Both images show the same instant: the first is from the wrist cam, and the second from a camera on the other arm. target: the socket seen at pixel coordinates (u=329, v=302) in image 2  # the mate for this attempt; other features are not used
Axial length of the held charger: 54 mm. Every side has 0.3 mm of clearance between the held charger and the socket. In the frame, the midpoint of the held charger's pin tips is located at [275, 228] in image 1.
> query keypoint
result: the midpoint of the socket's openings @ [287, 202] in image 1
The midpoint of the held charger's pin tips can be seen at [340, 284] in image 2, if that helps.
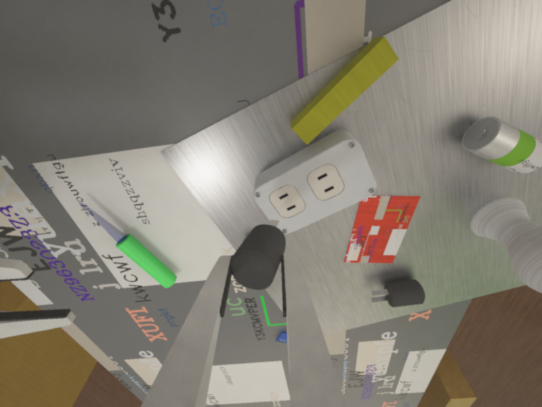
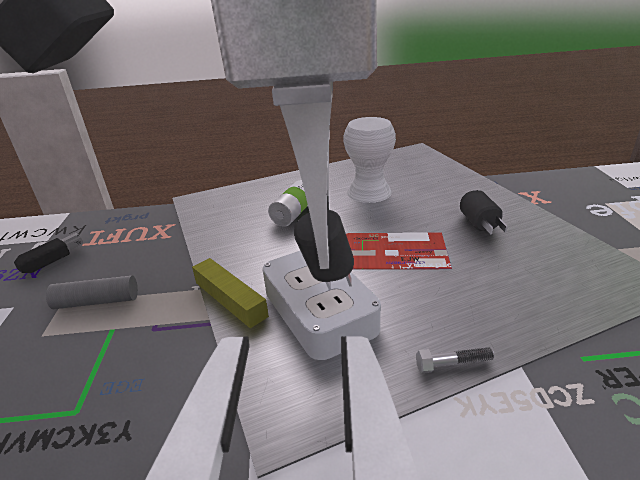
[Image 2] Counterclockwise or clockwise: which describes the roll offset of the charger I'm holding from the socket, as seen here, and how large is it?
Clockwise, 30°.
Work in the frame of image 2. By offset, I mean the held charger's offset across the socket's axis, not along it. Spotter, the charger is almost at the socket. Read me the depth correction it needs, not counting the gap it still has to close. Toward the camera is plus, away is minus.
-11 mm
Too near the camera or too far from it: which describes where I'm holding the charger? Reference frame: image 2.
Too near the camera.
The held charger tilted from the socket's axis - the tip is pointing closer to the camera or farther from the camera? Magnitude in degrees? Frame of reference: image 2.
Farther, 15°
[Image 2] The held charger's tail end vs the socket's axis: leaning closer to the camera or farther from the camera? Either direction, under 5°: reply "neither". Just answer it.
Closer
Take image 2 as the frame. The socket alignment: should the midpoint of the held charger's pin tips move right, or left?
Left
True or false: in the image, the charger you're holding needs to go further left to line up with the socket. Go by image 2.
True
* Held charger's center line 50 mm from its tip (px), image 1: [252, 268]
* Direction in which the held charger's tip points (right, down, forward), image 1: [0.26, -0.35, 0.90]
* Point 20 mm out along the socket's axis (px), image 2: [328, 278]
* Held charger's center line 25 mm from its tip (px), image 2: [330, 258]
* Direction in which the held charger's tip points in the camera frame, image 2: [0.26, 0.65, 0.72]
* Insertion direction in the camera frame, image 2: [0.06, 0.84, 0.54]
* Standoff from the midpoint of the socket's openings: 24 mm
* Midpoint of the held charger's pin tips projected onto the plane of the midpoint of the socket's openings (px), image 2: [341, 313]
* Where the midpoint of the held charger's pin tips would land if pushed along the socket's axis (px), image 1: [274, 210]
